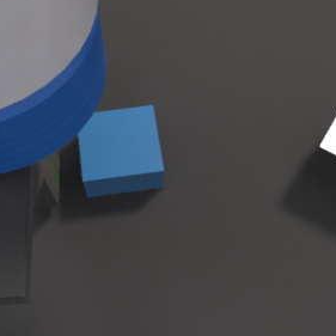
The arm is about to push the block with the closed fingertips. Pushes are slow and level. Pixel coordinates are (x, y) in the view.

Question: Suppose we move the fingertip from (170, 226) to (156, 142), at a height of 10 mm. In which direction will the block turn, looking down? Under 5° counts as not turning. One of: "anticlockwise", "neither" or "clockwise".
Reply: anticlockwise
